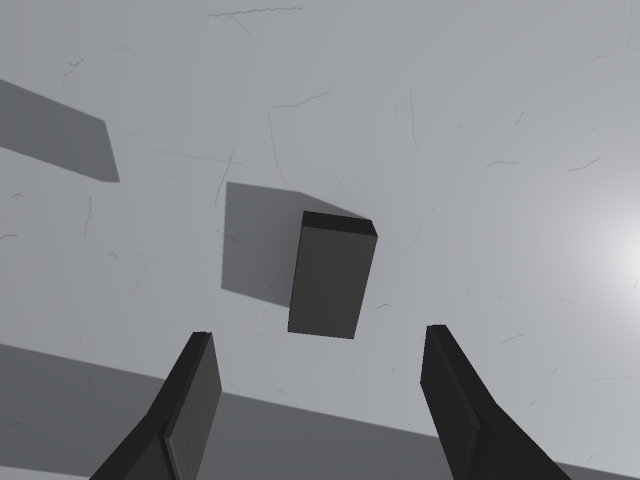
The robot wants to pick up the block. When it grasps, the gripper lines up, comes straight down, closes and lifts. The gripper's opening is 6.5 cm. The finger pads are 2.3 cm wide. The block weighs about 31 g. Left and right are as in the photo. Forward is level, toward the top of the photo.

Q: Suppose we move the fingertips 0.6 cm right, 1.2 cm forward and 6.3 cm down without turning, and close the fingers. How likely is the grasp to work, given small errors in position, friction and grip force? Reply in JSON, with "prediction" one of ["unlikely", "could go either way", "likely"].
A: {"prediction": "likely"}

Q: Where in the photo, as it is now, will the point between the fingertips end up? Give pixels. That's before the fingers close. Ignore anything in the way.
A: (330, 241)

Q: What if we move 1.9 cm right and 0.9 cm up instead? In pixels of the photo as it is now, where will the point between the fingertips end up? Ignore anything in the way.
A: (387, 379)

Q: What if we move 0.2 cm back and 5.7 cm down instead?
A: (317, 274)
